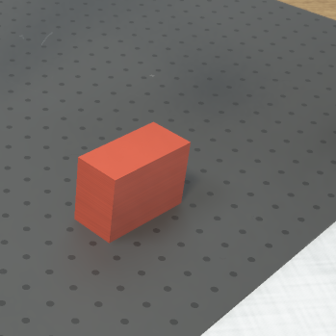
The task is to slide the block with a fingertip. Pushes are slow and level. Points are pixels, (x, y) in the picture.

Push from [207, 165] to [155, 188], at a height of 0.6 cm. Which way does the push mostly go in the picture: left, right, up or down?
left

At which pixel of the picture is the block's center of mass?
[131, 181]

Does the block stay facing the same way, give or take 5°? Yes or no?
Yes
